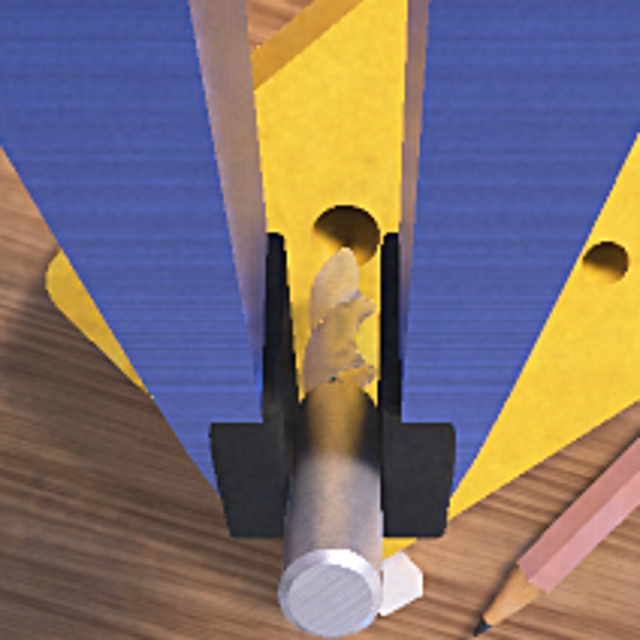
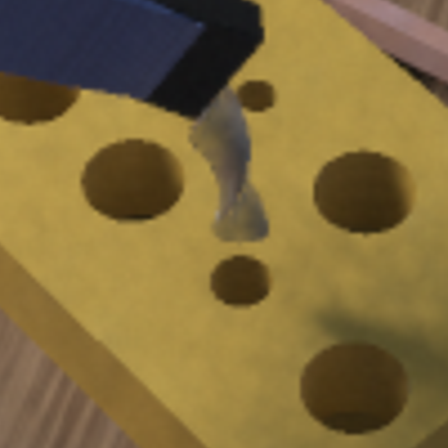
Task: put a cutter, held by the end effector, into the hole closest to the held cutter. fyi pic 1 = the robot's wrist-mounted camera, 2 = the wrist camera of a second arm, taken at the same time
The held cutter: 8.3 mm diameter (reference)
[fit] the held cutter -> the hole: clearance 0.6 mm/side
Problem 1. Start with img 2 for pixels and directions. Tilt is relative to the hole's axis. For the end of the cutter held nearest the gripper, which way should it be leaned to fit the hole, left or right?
right

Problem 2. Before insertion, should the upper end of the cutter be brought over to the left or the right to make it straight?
right
